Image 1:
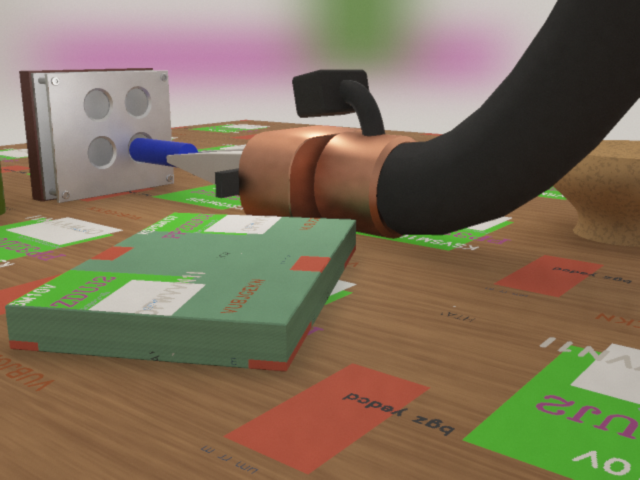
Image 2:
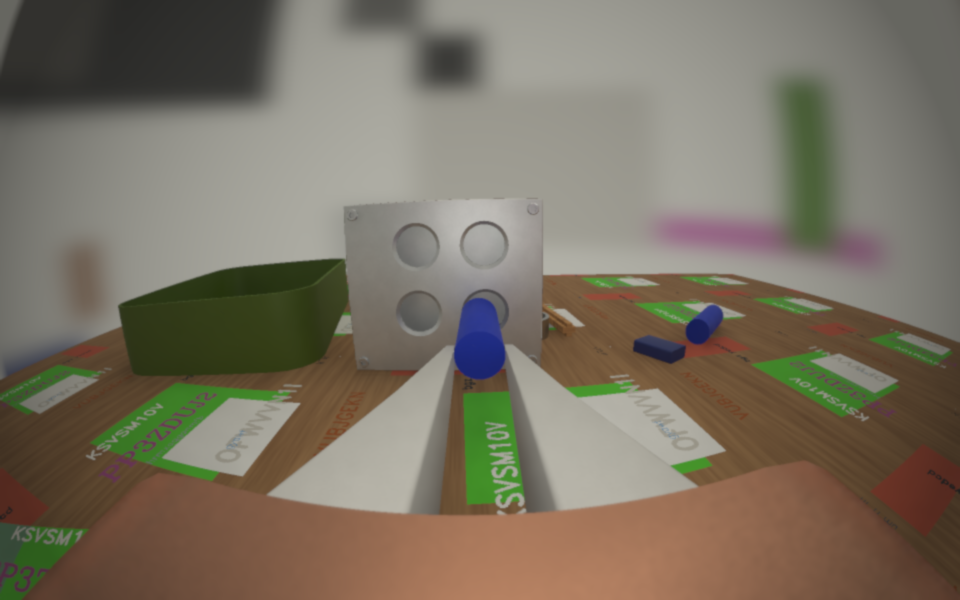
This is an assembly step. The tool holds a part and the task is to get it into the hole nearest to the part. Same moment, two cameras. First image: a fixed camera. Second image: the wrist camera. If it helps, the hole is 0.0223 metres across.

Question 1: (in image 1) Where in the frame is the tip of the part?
[139, 149]
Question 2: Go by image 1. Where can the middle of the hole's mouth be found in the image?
[141, 147]
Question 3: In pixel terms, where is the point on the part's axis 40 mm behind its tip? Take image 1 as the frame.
[169, 153]
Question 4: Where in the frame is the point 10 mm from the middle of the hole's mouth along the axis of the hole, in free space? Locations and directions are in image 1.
[148, 148]
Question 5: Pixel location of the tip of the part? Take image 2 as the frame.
[479, 315]
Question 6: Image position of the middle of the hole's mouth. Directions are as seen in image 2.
[485, 312]
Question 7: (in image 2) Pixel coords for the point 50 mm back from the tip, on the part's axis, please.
[479, 345]
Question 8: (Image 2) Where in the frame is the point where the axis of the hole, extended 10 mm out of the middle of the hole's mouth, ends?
[485, 317]
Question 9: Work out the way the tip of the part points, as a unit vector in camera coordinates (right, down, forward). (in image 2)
[0.00, -0.20, 0.98]
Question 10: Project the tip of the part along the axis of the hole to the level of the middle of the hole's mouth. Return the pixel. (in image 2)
[478, 314]
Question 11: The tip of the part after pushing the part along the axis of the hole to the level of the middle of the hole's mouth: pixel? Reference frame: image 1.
[137, 149]
